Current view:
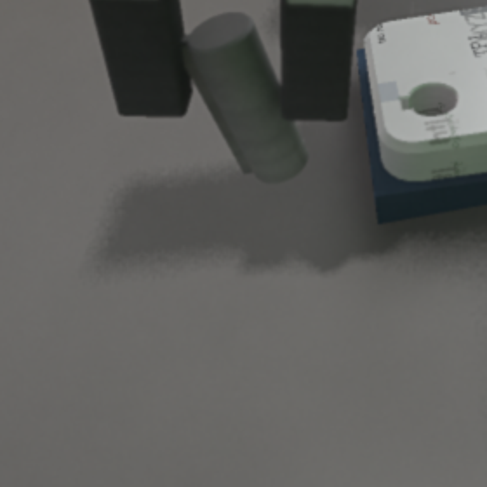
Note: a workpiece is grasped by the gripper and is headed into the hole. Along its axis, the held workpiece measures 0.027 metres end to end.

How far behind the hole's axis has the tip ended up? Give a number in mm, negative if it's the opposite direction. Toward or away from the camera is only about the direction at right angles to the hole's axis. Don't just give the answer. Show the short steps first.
Tip at (281, 163), hole at (432, 98)
Gap along the axis ≈ 16.4 mm
Pushed straight in, it lands at (300, 223)
Its miss has a component of 102.1 px toward the viewer
Scale that way ≈ 3.35 px/mm
Offset = 102.1 / 3.35 = 30.5 mm
So: -30.5

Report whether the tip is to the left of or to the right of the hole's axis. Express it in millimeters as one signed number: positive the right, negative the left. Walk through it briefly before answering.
Tip at (281, 163), hole at (432, 98)
Gap along the axis ≈ 16.4 mm
Pushed straight in, it lands at (300, 223)
Its miss has a component of 148.1 px to the left
Scale that way ≈ 4.77 px/mm
Offset = 148.1 / 4.77 = 31.0 mm
So: -31.0

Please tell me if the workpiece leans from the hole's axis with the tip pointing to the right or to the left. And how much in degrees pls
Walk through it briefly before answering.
Tip at (281, 163)
20 mm back along its center line: (238, 71)
If it were straight, that would be at (251, 68)
The difference has a component of 13.7 px to the left
At about 6.76 px/mm, that's 13.7 / 6.76 = 2.0 mm
Its back end leans asin(2.0 / 20) = 6° that way, so its tip points to the right
So: right, 6°

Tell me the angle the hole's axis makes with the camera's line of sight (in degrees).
51°
